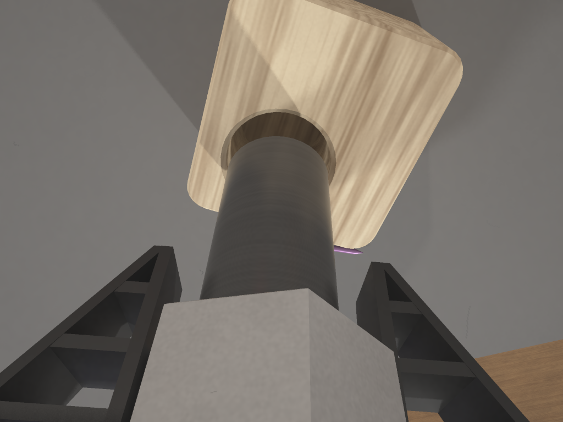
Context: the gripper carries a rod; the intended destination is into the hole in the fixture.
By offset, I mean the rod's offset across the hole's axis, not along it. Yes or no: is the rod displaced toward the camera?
No

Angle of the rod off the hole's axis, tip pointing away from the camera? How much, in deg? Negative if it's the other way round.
-9

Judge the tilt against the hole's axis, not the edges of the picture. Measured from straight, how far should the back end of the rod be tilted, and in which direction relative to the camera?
9°, toward the camera

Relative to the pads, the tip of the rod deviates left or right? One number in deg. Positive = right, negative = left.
0

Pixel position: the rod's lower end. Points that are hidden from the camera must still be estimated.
(277, 175)

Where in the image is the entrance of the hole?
(278, 164)

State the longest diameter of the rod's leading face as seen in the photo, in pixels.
85 px

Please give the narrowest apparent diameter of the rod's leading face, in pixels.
68 px

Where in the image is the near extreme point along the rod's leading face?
(280, 138)

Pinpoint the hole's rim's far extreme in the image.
(274, 208)

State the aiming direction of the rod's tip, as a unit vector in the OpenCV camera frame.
[0.03, -0.67, 0.75]

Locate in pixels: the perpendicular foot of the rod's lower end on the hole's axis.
(277, 171)

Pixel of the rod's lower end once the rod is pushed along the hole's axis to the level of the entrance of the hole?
(278, 168)
